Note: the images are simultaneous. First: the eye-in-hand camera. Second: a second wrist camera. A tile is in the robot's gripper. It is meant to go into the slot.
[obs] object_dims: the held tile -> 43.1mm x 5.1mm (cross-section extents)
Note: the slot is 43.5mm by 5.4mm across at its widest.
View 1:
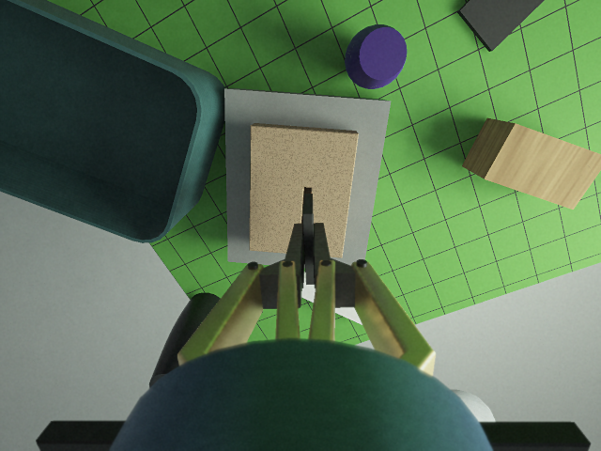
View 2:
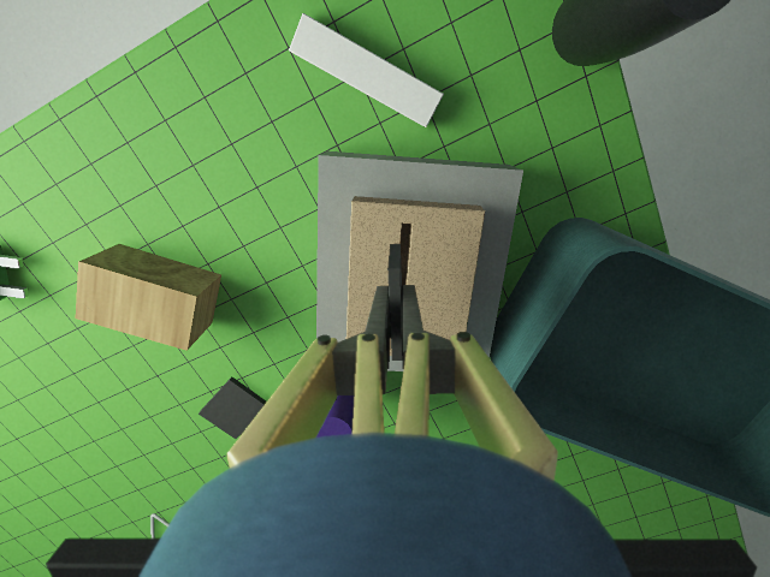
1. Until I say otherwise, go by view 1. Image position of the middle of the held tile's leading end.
(309, 225)
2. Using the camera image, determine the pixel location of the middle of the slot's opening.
(305, 216)
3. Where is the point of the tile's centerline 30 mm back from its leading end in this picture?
(309, 245)
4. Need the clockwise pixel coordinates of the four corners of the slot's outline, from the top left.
(303, 187), (311, 187), (306, 243), (299, 243)
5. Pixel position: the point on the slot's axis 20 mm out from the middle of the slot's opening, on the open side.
(304, 227)
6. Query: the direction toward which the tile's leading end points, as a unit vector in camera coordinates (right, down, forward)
[0.04, -0.38, 0.92]
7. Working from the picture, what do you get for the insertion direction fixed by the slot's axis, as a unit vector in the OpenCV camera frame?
[0.05, -0.39, 0.92]
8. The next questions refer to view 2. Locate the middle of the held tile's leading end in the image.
(396, 284)
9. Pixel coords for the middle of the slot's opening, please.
(403, 262)
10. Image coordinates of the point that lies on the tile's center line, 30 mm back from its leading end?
(396, 310)
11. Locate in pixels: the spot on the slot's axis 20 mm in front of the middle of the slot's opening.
(404, 274)
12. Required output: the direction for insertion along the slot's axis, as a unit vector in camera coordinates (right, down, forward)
[0.03, -0.37, 0.93]
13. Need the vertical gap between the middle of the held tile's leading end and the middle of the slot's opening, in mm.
25.4 mm
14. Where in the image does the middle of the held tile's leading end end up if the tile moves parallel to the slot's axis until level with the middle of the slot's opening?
(397, 268)
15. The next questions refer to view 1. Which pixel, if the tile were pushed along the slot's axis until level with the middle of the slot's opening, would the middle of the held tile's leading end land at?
(310, 211)
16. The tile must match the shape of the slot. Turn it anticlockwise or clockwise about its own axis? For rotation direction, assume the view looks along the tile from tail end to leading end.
Clockwise
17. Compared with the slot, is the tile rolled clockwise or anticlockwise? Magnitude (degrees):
Anticlockwise, 7 deg
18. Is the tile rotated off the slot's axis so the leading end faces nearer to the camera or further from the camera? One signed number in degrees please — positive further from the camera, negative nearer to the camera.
1
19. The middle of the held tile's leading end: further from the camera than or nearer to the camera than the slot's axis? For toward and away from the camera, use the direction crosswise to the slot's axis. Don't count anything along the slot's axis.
Nearer
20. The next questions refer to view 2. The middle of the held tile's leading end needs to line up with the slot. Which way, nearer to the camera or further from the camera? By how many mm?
Nearer, 3.6 mm
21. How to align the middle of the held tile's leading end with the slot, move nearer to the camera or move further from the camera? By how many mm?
Nearer, 3.6 mm
